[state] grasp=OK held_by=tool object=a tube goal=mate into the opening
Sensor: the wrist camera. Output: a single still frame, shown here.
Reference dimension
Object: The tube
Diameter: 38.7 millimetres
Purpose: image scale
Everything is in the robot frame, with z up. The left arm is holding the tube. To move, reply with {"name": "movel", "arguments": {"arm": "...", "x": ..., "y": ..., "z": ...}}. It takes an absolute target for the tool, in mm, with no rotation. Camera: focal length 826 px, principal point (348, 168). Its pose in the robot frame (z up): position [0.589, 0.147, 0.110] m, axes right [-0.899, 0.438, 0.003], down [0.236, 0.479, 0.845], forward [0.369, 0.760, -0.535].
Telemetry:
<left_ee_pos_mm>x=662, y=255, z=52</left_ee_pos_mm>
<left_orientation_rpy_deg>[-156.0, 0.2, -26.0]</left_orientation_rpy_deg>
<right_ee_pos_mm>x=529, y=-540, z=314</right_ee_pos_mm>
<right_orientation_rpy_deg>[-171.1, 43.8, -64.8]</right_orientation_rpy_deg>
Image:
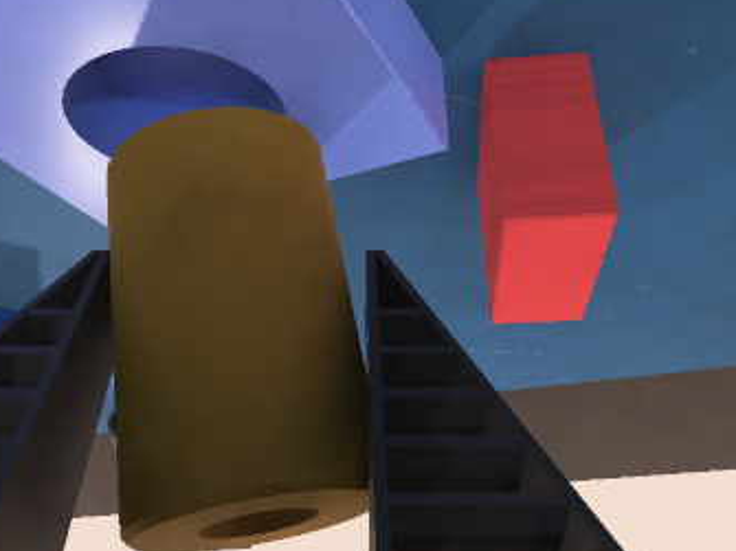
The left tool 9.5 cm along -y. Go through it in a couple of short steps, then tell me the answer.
Now at x=662, y=255, z=52
Move by x=0, y=-95, z=0
x: 662 + 0 = 662
y: 255 - 95 = 160
z: 52 + 0 = 52
Final answer: {"name": "movel", "arguments": {"arm": "left", "x": 662, "y": 160, "z": 52}}
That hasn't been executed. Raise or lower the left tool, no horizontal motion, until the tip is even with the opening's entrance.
{"name": "movel", "arguments": {"arm": "left", "x": 662, "y": 255, "z": 44}}
